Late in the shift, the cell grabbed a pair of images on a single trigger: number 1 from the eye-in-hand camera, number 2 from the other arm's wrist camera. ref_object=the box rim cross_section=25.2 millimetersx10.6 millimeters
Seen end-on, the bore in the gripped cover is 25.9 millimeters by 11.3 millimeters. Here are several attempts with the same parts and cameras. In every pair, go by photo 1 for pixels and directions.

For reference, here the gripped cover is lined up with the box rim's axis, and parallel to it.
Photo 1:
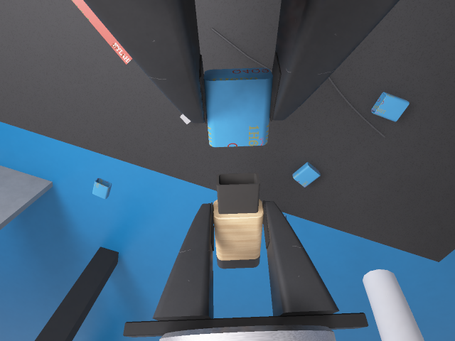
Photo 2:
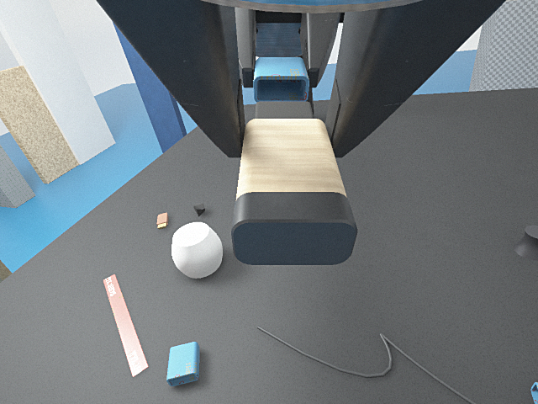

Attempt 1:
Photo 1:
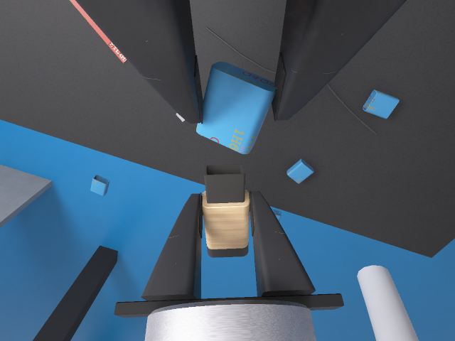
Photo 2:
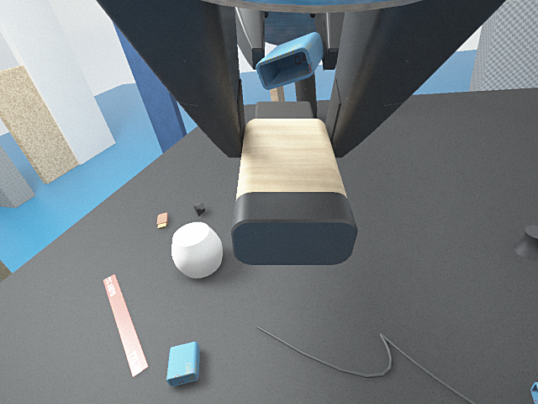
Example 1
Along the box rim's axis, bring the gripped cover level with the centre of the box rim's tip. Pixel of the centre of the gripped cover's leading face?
(226, 180)
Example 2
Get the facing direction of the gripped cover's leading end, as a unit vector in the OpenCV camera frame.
[-0.28, 0.75, 0.60]
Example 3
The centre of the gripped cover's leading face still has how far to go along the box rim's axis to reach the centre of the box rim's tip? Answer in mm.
28.7 mm

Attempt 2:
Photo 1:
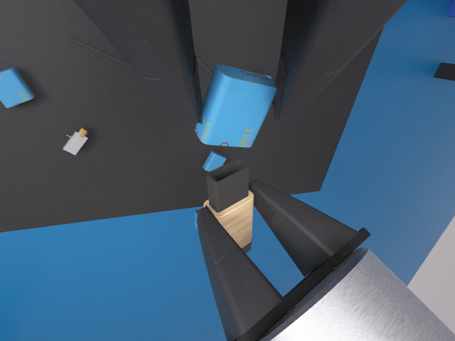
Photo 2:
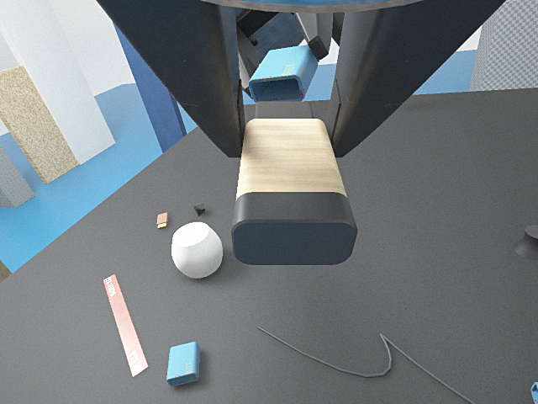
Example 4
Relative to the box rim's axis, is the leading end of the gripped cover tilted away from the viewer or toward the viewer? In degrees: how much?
Toward, 1.8 degrees
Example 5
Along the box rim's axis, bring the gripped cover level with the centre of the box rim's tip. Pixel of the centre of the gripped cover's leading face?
(225, 173)
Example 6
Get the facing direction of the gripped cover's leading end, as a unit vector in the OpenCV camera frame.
[-0.33, 0.76, 0.56]
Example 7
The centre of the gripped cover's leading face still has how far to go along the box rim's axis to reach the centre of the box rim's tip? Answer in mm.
23.2 mm

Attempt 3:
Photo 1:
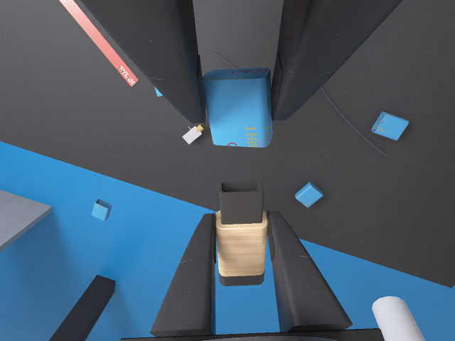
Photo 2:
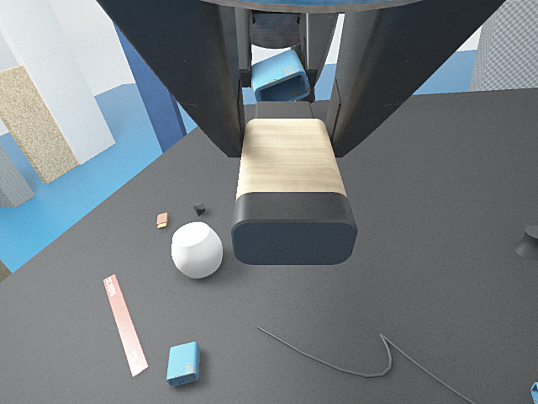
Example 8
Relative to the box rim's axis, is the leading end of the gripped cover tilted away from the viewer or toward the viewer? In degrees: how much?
Away, 4.0 degrees
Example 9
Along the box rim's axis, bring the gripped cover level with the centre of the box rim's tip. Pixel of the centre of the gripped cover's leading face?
(242, 184)
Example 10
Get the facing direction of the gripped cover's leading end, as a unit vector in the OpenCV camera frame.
[0.13, 0.80, 0.59]
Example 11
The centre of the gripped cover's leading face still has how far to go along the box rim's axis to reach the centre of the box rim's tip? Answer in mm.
29.2 mm

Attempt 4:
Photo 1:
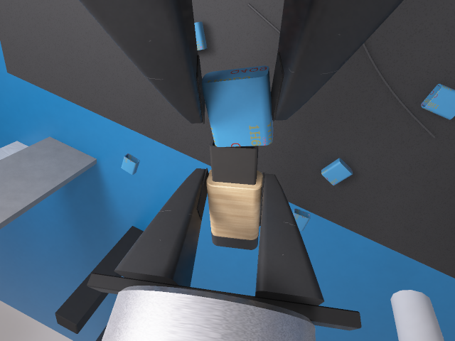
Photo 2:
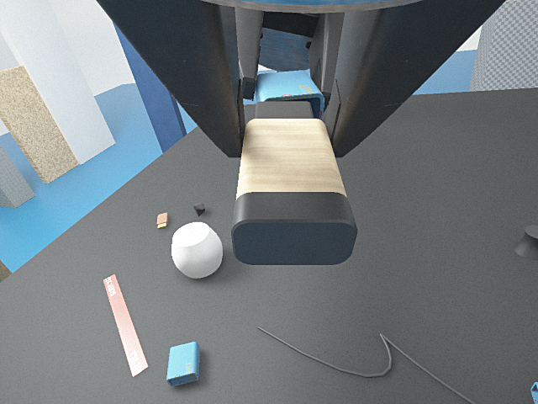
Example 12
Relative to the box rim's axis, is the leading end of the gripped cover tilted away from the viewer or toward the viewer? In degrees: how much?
Toward, 1.2 degrees
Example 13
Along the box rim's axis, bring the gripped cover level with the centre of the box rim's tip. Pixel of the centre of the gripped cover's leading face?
(244, 142)
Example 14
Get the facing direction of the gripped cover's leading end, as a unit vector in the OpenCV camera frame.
[0.17, 0.78, 0.60]
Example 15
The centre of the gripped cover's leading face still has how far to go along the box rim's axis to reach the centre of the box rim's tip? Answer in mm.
2.2 mm

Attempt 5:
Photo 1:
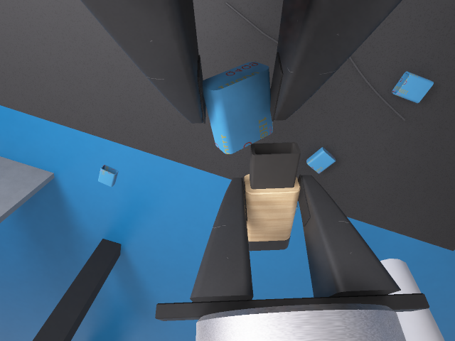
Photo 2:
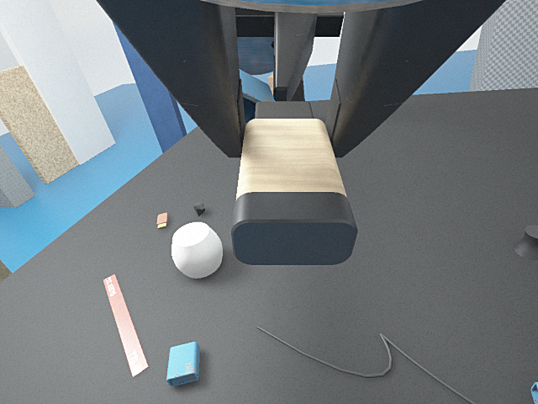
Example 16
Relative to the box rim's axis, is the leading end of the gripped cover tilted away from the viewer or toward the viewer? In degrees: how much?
Away, 2.2 degrees
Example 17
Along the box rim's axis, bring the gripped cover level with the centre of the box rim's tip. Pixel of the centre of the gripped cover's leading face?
(244, 146)
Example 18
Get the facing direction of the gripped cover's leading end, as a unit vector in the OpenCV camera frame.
[0.17, 0.74, 0.65]
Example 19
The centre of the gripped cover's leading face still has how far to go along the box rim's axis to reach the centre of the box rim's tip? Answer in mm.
5.8 mm
